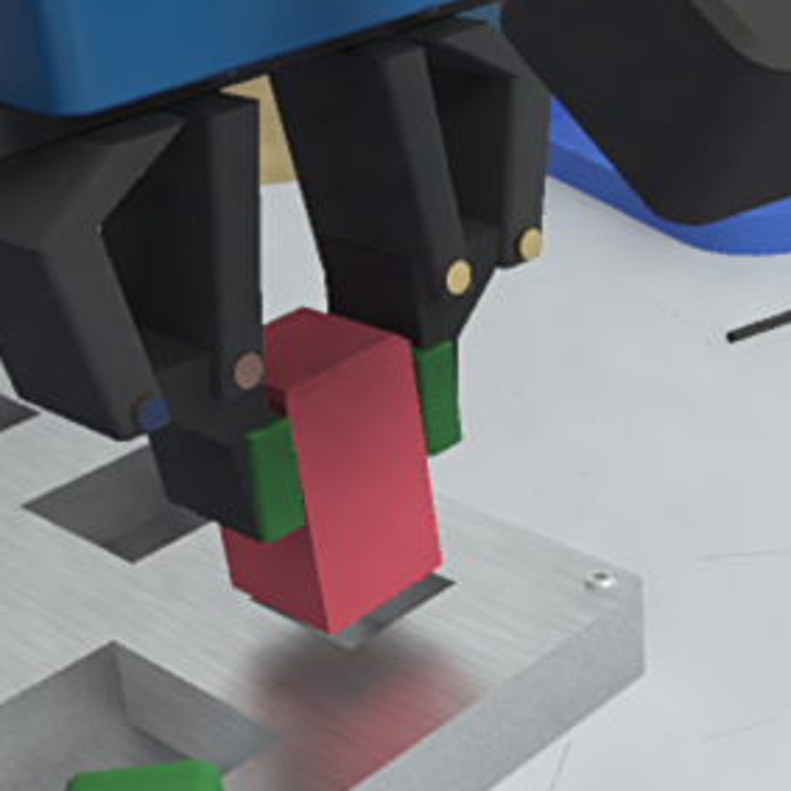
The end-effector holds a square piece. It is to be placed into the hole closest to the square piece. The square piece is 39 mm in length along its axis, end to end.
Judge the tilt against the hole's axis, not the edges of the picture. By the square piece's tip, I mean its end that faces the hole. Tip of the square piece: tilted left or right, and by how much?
Right by 3°
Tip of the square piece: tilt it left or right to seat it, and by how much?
Left by 3°
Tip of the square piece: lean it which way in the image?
Left
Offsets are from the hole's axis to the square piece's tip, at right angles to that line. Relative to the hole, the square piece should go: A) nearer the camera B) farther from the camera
B
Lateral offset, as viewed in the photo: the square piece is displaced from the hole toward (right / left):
Left
